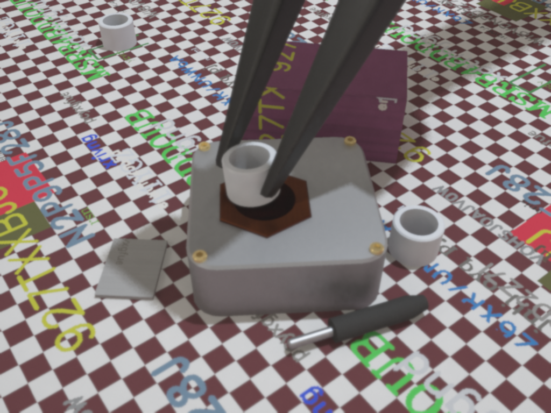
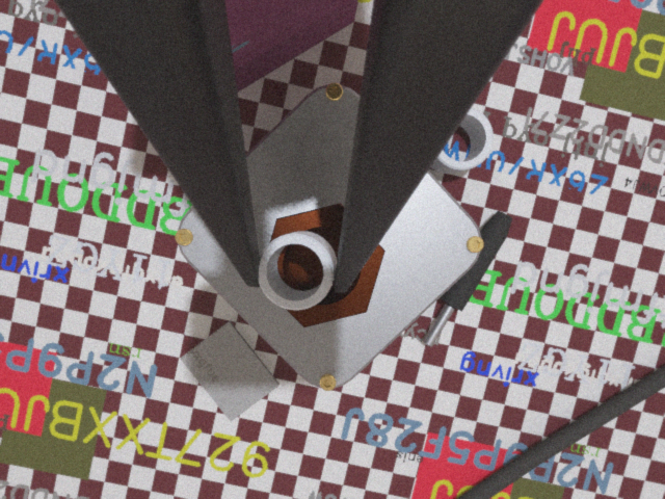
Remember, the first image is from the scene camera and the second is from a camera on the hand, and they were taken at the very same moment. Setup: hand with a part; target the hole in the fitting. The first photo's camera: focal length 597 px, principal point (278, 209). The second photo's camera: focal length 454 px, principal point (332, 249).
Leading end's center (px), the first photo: (253, 189)
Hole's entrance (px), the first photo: (264, 198)
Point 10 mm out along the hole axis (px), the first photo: (264, 180)
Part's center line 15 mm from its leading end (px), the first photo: (249, 159)
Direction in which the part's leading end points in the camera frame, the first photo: [0.07, 0.76, 0.65]
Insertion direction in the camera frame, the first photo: [0.00, 0.72, 0.69]
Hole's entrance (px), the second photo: (322, 266)
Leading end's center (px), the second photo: (302, 265)
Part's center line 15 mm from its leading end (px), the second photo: (295, 271)
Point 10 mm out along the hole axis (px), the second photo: (322, 270)
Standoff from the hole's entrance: 1.2 mm
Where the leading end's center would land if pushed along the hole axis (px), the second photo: (302, 265)
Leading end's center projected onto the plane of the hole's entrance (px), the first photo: (253, 191)

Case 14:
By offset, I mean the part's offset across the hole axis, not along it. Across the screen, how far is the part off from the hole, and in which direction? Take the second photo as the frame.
6.2 mm to the left

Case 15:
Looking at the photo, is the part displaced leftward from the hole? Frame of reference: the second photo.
Yes

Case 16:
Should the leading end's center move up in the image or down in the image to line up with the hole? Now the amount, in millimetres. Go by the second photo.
Down, 0.4 mm

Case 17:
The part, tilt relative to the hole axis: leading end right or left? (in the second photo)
Right
